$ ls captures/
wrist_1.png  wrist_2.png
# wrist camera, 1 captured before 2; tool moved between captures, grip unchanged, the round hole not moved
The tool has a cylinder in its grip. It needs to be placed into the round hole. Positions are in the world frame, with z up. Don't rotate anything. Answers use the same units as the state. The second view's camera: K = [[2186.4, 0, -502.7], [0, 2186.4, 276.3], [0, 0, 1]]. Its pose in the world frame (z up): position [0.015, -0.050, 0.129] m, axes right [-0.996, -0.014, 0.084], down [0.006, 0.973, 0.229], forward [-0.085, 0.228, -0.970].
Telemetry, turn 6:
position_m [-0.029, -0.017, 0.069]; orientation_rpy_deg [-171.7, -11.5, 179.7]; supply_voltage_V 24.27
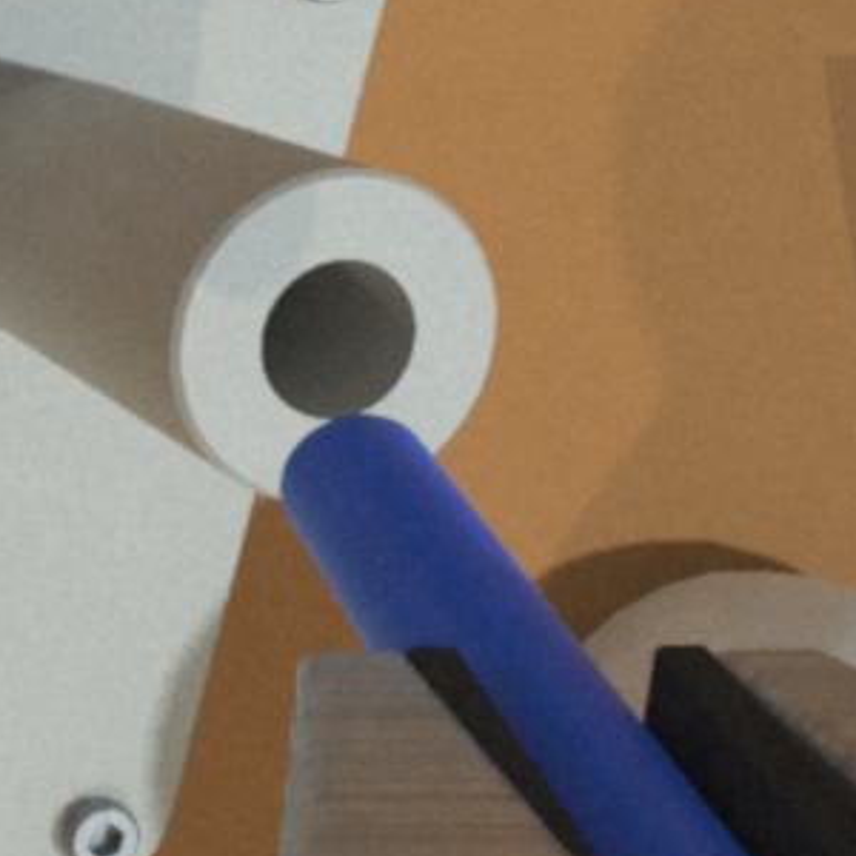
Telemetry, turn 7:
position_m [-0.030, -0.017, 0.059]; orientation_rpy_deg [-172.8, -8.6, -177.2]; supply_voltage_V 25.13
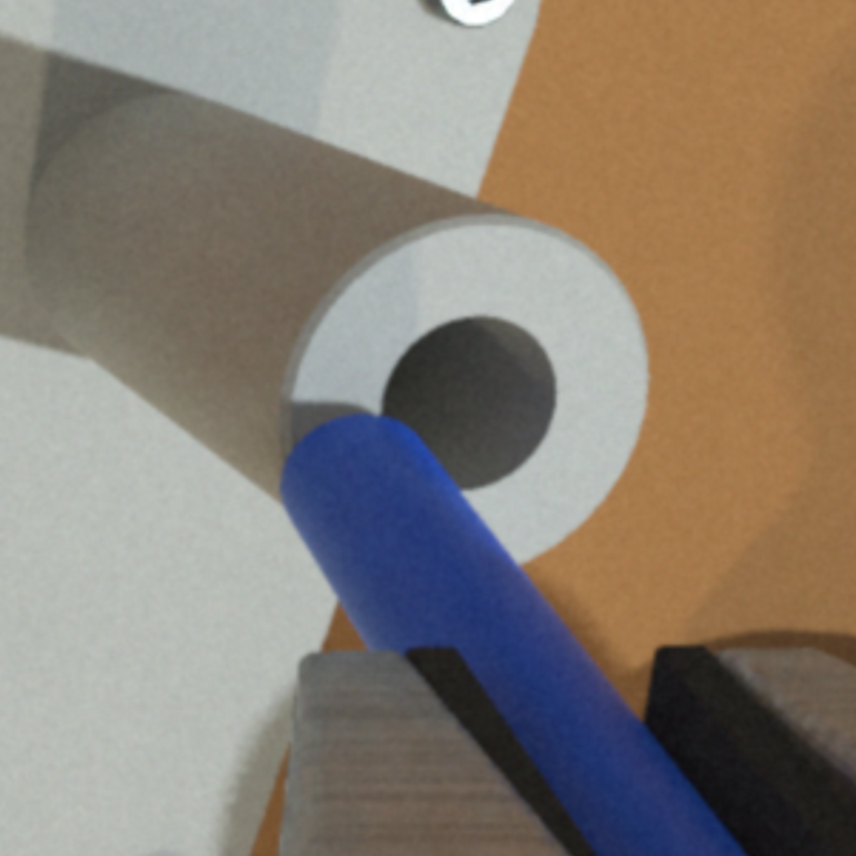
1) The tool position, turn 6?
[-0.029, -0.017, 0.069]

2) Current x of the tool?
-0.030 m

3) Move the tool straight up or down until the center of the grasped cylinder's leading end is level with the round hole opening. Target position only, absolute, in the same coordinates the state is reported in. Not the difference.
[-0.030, -0.017, 0.058]

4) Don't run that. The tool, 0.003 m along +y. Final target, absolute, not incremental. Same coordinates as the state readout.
[-0.030, -0.014, 0.059]
